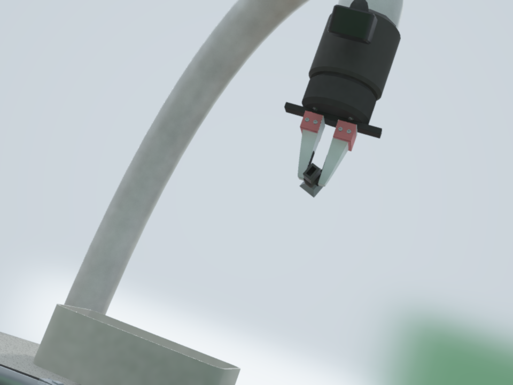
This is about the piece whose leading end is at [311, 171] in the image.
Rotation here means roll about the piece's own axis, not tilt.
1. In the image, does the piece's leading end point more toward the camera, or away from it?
Toward

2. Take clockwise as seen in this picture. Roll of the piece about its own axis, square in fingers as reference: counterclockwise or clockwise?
Clockwise
